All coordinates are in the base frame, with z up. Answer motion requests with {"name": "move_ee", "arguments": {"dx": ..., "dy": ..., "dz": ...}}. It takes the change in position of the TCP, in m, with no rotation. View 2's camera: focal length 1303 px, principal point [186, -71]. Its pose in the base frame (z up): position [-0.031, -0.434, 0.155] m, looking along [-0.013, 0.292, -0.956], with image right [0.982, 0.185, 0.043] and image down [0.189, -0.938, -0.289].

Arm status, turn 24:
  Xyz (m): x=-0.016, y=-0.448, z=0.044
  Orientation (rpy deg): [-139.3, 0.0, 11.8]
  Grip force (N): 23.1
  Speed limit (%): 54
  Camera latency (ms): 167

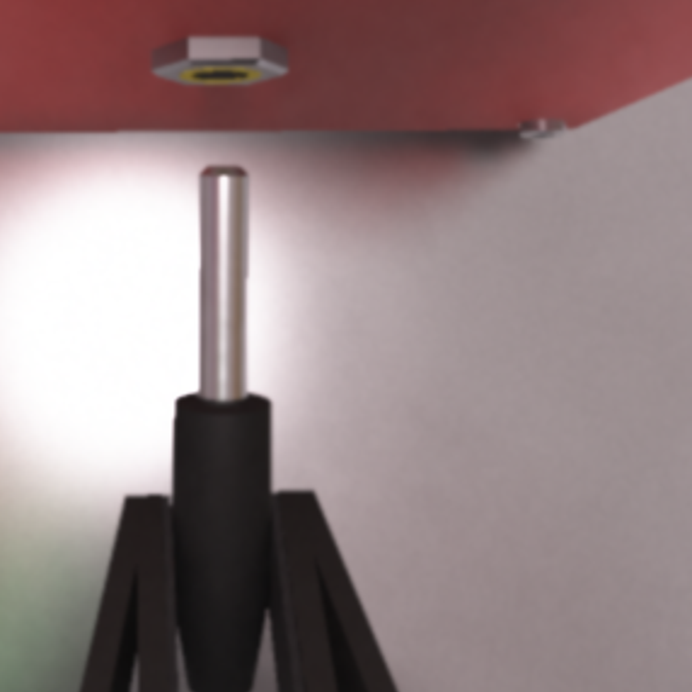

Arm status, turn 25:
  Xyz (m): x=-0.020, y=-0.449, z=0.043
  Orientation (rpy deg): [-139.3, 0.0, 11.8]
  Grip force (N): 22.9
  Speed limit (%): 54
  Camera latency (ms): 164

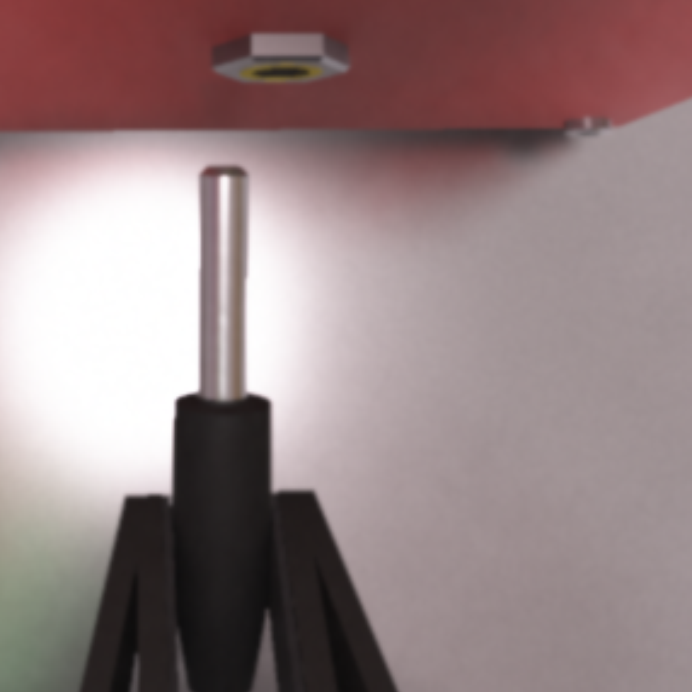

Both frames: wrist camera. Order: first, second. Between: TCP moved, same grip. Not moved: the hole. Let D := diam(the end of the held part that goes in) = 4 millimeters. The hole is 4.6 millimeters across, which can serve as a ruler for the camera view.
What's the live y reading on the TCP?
-0.449
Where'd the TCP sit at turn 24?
x=-0.016, y=-0.448, z=0.044
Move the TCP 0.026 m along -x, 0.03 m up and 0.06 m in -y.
{"name": "move_ee", "arguments": {"dx": -0.026, "dy": -0.060, "dz": 0.030}}
